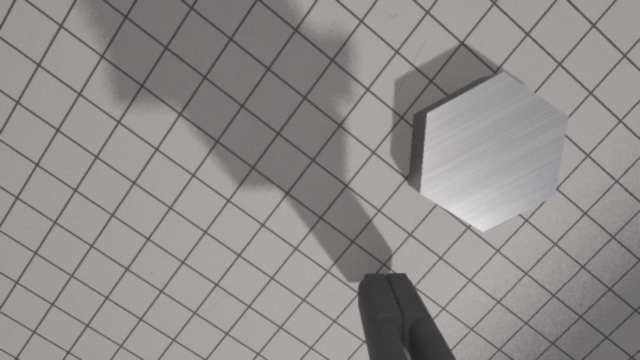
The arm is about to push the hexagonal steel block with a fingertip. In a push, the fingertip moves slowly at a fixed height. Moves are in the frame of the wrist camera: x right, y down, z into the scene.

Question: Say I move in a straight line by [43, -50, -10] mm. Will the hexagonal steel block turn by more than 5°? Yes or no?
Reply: Yes
